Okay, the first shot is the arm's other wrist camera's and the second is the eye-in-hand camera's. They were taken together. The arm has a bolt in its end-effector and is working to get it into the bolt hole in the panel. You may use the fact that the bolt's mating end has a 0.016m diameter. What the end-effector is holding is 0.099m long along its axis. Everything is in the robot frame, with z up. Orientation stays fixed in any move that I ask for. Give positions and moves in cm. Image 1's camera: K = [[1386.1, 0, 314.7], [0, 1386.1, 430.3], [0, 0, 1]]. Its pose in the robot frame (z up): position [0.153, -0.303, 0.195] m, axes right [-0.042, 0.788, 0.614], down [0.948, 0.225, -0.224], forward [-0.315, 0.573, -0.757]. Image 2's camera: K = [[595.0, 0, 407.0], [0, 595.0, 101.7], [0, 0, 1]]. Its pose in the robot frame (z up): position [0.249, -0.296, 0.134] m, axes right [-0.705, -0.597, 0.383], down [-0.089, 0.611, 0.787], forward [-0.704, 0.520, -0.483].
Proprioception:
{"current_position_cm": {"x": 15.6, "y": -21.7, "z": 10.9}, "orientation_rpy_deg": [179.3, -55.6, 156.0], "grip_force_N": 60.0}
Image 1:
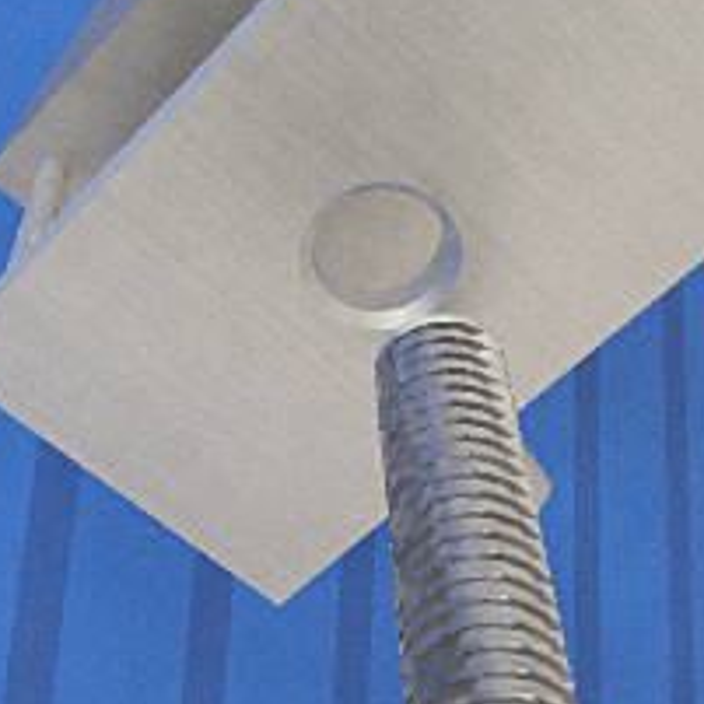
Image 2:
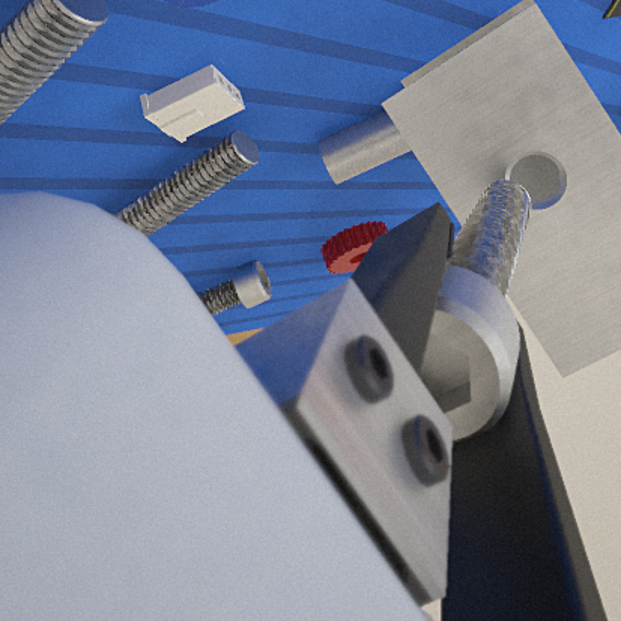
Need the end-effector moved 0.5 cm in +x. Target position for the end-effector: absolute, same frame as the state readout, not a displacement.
{"x": 16.1, "y": -21.7, "z": 10.9}
